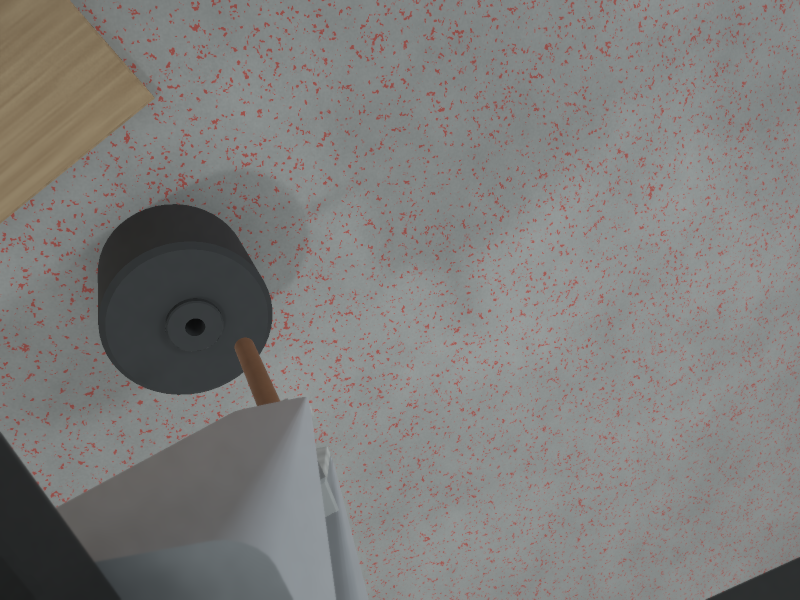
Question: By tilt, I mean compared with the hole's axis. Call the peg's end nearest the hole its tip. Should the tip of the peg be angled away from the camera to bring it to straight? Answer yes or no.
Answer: no
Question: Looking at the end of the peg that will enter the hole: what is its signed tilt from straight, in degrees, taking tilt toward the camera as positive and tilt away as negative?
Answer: -2°
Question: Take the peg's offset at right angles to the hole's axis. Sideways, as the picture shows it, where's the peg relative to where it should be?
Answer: Too far right
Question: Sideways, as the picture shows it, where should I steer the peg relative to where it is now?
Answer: Further left
